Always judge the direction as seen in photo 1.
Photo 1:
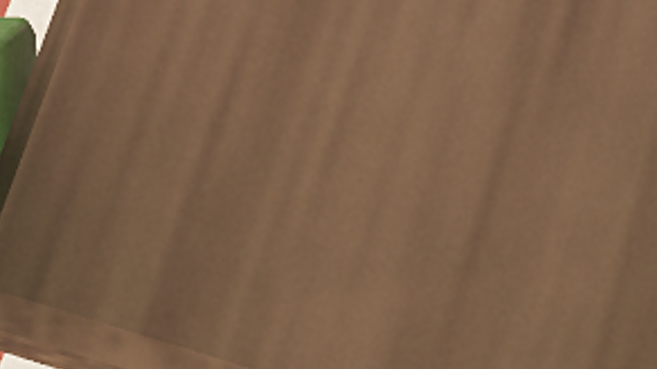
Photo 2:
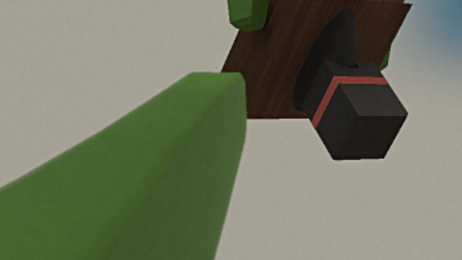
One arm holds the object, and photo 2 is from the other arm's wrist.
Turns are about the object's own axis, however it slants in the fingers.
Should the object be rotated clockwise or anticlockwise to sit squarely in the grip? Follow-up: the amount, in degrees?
16.5° anticlockwise
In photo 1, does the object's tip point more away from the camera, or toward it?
away
